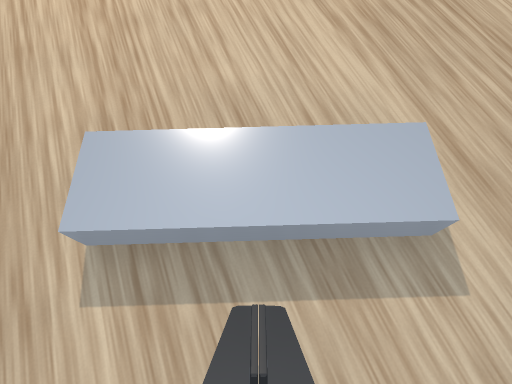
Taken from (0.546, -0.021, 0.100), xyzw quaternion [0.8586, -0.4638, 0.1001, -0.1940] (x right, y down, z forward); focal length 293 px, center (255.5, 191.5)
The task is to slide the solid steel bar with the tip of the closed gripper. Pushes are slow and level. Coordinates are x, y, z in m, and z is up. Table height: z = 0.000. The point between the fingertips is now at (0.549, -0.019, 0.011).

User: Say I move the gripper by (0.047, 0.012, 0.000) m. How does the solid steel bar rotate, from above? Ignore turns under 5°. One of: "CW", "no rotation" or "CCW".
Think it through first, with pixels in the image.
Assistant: The push goes from (258, 314) to (302, 171).
In the image, it goes mostly up.
The center of mass is at (257, 183).
The push's line passes right of the center of mass.
Pushing up, right of the center of mass, turns it counterclockwise.
Answer: CCW

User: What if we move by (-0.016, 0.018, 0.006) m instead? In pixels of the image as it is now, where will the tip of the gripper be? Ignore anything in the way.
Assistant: (165, 329)

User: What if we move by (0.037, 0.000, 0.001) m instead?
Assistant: (321, 211)

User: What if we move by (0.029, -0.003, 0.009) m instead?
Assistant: (323, 227)

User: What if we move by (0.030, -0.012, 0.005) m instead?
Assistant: (348, 246)

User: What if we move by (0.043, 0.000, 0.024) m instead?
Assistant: (349, 160)

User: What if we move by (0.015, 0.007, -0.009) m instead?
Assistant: (265, 263)
